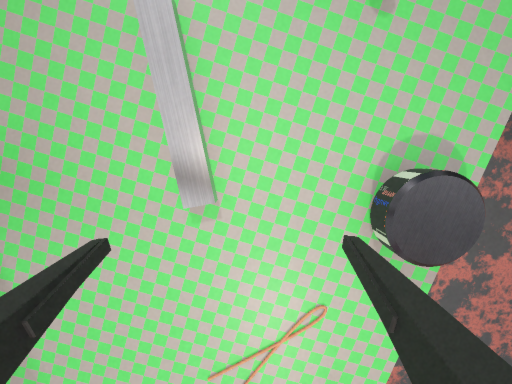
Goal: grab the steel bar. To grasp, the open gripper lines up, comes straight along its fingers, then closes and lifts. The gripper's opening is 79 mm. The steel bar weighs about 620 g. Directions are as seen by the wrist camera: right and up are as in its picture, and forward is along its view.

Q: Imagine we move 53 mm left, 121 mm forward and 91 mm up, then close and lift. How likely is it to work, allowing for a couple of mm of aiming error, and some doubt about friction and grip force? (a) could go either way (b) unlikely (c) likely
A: a
